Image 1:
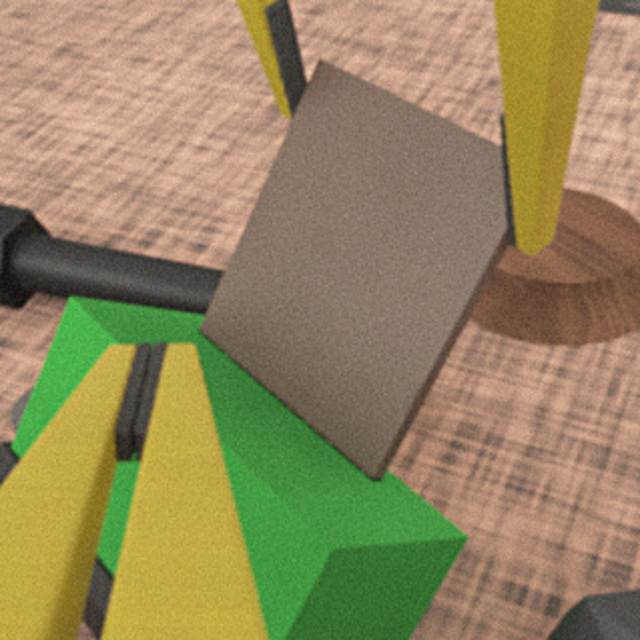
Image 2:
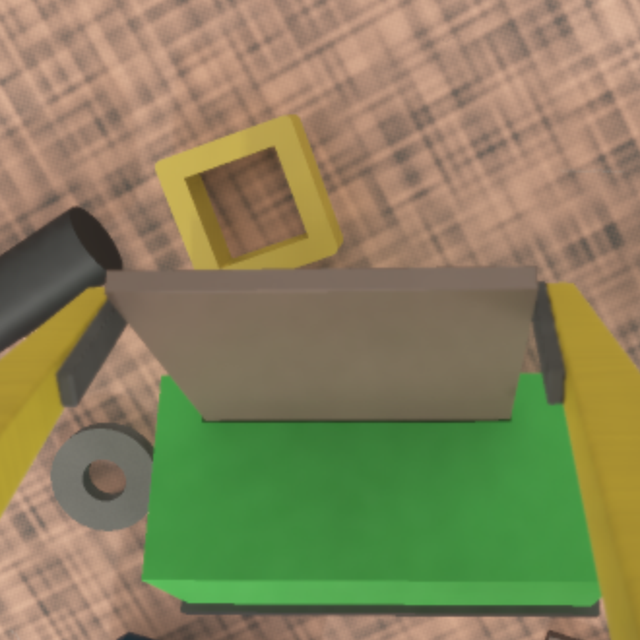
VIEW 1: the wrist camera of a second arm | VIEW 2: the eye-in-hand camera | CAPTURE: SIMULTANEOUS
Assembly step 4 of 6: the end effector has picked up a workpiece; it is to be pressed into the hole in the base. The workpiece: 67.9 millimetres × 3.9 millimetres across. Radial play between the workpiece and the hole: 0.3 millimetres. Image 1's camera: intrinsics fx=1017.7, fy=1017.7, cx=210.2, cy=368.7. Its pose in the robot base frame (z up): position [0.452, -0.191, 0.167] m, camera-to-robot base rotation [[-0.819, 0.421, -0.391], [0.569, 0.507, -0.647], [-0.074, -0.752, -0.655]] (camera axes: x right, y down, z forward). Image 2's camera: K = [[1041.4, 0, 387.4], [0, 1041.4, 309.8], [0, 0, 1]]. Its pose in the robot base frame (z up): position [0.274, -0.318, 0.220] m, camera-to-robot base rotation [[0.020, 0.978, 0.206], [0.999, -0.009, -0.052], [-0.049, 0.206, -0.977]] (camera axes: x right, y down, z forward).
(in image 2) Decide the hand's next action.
It's lined up and straight, so slide it straight in.
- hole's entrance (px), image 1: x=282, y=398
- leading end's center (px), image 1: x=283, y=398
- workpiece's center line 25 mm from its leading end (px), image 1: x=327, y=308
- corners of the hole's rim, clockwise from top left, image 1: x=197, y=330, x=209, y=331, x=384, y=480, x=371, y=480
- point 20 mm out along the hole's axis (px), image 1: x=317, y=327
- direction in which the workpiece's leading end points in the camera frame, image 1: [-0.39, 0.86, 0.33]
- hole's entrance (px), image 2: x=356, y=411
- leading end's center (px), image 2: x=356, y=411
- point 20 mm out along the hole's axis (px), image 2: x=348, y=383
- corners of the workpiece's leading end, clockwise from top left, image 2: x=206, y=403, x=509, y=402, x=510, y=419, x=205, y=420
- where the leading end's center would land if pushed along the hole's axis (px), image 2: x=356, y=411
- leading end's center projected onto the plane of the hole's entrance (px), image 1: x=282, y=399

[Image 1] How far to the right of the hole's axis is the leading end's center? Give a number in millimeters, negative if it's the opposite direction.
0.1
